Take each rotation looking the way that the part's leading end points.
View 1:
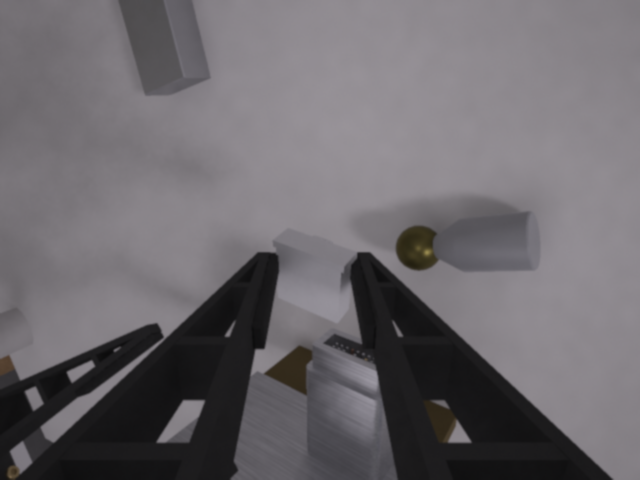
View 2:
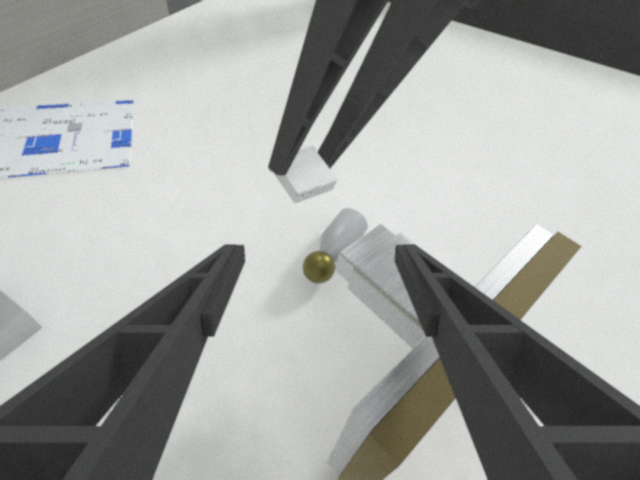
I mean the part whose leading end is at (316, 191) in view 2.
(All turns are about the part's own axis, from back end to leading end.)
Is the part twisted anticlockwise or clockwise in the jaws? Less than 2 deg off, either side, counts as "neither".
clockwise
